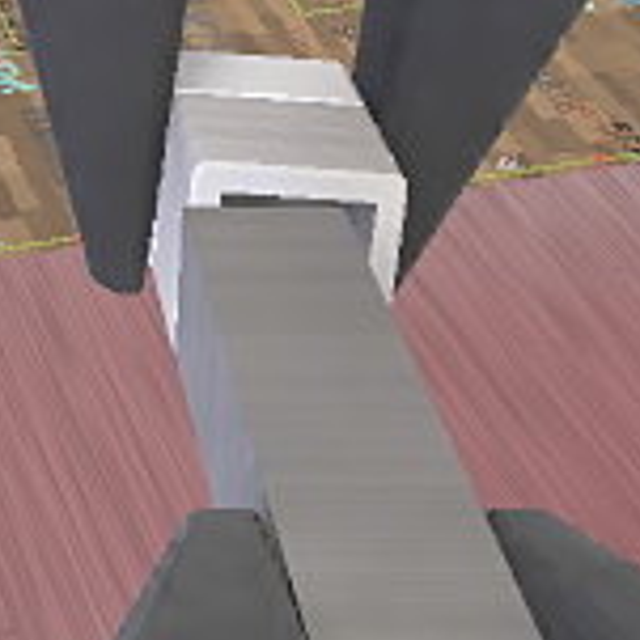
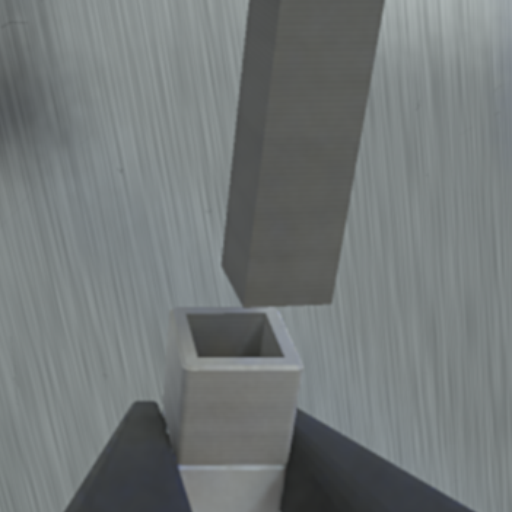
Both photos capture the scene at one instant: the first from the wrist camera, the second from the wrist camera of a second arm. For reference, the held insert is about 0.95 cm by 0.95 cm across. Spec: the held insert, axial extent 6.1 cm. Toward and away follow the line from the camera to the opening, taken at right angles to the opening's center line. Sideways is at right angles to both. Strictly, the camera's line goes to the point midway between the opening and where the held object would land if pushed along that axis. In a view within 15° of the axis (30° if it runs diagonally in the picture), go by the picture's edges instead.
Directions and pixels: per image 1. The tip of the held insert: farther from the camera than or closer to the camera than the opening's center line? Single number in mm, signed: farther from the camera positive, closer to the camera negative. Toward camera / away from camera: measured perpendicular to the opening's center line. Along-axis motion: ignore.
-3.5
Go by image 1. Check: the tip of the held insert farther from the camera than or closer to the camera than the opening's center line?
closer
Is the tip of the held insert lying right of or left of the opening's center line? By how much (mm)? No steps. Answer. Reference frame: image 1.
2.0 mm left
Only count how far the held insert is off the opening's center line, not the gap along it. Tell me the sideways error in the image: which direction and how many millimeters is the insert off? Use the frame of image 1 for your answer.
Left, 2.0 mm
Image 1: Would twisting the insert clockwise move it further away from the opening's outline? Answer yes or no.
No
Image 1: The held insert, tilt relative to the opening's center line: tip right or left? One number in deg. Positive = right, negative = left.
0
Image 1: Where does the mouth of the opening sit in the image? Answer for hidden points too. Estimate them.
(289, 270)
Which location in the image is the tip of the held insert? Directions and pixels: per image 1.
(258, 281)
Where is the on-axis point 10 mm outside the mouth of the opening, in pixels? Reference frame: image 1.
(314, 335)
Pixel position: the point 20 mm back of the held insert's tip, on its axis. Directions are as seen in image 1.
(310, 430)
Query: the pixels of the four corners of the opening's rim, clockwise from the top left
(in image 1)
(221, 191), (377, 203), (356, 347), (202, 336)
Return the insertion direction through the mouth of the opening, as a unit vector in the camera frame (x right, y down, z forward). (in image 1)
[-0.01, -0.32, 0.95]
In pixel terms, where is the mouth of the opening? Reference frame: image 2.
(233, 334)
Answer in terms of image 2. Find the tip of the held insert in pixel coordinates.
(274, 284)
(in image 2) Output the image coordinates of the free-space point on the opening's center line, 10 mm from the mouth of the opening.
(242, 258)
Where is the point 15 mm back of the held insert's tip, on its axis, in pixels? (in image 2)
(292, 155)
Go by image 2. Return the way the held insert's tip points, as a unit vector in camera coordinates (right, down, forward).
[-0.01, 0.88, 0.48]
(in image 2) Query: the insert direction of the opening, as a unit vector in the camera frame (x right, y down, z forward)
[-0.01, 0.88, 0.48]
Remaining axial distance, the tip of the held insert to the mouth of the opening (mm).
7.9 mm
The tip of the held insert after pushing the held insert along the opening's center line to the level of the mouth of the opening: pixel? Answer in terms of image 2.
(265, 345)
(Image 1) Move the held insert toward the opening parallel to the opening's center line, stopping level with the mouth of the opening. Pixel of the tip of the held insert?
(241, 232)
